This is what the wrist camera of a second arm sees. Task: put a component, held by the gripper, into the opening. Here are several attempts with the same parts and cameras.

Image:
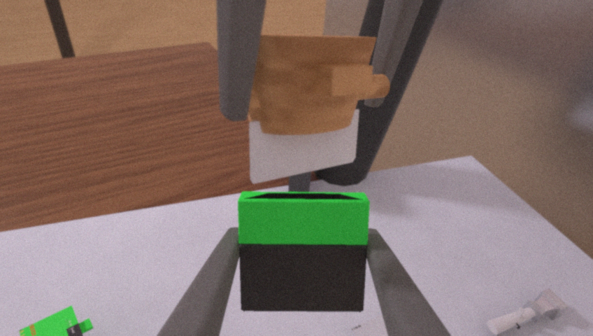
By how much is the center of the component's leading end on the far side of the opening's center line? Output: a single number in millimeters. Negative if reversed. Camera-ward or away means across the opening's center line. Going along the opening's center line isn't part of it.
-8.1
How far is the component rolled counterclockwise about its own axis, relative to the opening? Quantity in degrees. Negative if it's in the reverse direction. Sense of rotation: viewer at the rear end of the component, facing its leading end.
+34.7
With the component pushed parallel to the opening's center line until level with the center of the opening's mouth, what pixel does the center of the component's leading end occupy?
(301, 205)

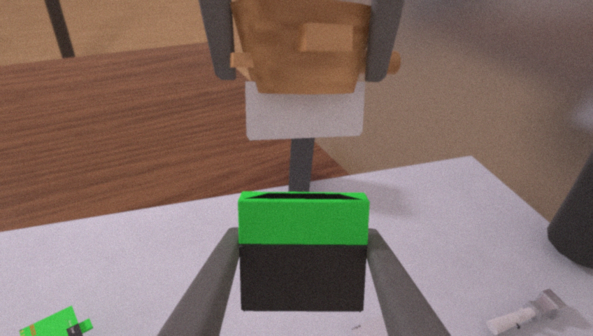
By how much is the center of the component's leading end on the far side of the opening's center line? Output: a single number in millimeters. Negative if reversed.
+0.1
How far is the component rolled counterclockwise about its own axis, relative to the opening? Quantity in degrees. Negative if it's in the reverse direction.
+17.2
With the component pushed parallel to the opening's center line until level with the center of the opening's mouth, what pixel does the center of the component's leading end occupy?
(303, 196)

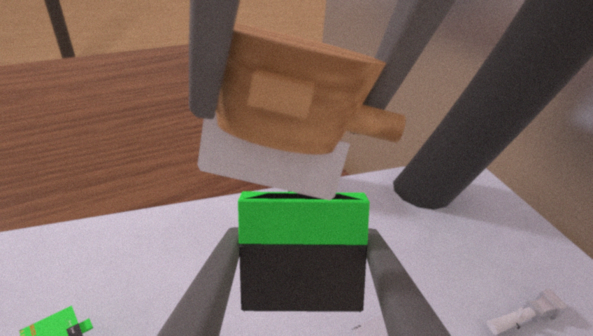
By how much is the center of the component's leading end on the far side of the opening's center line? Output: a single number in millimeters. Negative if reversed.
-16.4
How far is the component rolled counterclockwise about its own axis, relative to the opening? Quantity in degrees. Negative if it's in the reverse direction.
-2.4
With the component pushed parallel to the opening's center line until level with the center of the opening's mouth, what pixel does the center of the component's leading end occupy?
(267, 216)

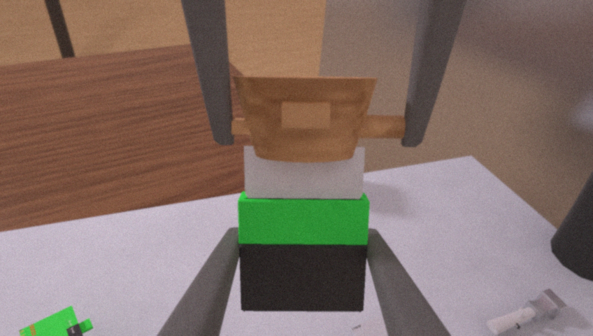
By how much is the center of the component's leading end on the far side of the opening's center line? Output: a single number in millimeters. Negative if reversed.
0.0
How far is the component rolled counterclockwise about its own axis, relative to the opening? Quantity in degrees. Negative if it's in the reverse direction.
0.0
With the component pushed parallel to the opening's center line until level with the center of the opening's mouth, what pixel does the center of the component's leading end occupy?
(303, 196)

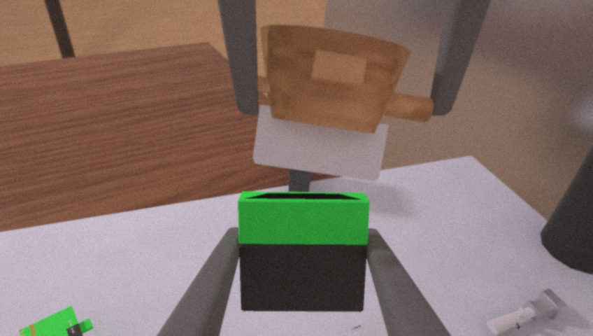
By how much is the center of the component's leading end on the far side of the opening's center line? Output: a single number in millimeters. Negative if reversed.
-7.7
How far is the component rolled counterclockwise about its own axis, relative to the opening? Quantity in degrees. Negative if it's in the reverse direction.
+1.5
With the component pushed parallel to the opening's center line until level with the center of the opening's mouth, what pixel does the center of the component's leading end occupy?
(314, 204)

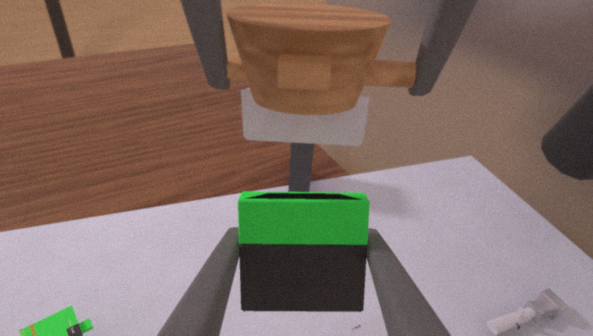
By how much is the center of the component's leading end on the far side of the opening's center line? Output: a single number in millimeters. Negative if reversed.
+2.3
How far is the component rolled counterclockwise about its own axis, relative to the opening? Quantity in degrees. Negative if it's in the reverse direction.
-2.6
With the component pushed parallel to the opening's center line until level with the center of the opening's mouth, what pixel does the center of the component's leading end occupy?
(302, 193)

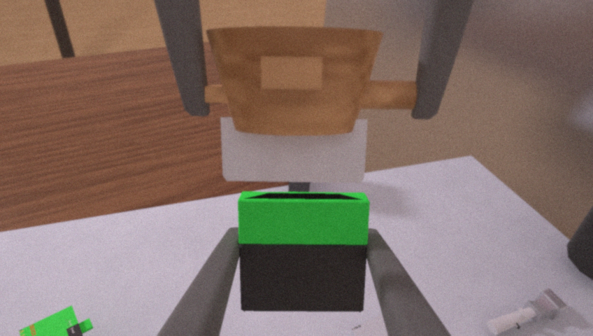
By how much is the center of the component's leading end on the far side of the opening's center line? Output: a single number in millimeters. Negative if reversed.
-17.5
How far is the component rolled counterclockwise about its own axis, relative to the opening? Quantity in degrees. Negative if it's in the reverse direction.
-1.2
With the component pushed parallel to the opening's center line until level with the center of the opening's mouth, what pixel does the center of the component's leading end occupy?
(293, 217)

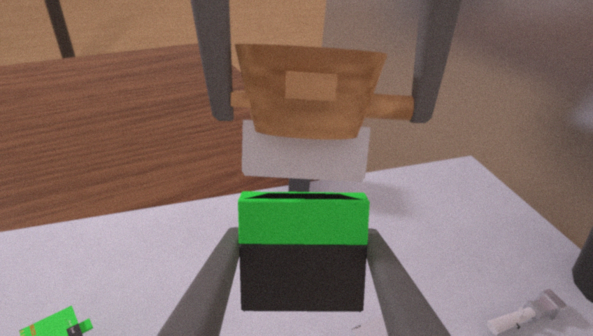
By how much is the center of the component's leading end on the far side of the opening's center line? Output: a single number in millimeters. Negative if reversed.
-4.1
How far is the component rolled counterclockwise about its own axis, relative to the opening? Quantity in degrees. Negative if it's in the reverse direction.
0.0
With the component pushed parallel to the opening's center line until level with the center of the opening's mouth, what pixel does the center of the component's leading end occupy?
(303, 200)
